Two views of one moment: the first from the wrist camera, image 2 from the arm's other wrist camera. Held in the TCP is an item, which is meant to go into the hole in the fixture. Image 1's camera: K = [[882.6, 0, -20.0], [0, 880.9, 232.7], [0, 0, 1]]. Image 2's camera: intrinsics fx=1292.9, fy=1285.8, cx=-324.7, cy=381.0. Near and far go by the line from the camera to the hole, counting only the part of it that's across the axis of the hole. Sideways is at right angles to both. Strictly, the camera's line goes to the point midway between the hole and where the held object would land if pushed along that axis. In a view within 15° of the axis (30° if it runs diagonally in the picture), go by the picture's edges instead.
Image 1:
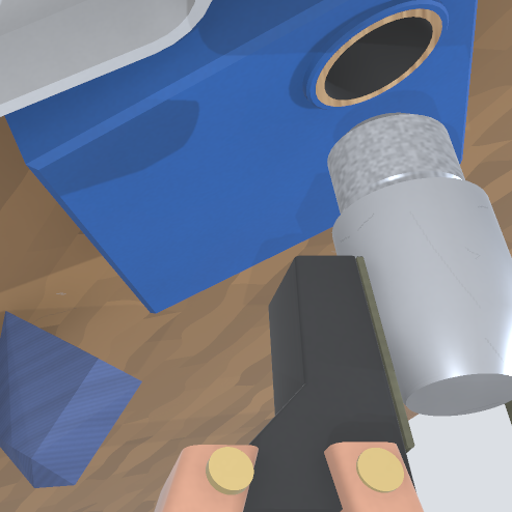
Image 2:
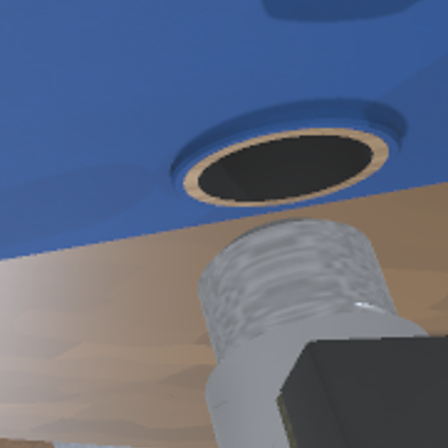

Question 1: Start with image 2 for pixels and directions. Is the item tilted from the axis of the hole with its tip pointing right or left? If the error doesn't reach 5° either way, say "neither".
left

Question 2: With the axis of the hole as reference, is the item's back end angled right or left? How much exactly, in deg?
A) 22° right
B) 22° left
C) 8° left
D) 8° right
D

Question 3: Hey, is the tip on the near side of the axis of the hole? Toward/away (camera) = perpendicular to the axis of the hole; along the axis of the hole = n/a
yes

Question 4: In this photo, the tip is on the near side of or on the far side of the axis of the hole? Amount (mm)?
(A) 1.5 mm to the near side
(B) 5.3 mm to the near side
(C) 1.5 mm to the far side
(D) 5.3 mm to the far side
B

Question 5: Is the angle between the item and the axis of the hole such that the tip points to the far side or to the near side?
far side

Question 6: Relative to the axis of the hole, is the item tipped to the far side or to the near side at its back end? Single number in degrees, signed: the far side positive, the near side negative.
-17
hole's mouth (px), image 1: (377, 60)
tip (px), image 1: (382, 138)
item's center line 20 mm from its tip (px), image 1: (421, 260)
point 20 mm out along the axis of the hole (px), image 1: (459, 166)
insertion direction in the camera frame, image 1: [-0.30, -0.80, 0.51]
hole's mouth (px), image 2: (283, 170)
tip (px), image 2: (277, 254)
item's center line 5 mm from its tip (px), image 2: (290, 295)
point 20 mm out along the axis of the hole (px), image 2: (308, 358)
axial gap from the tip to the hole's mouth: 10.8 mm
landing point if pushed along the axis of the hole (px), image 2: (264, 152)
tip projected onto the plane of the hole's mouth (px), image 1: (342, 83)

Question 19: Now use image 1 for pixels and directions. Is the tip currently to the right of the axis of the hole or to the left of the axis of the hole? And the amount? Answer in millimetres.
5.5 mm left

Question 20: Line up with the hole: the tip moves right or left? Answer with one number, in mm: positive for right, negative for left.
+5.5
